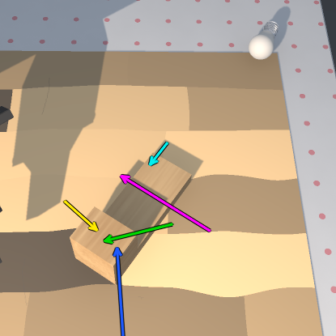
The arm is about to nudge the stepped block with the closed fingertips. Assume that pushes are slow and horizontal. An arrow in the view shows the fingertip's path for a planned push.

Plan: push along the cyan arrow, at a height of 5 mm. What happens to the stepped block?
It slides along with almost no turn.
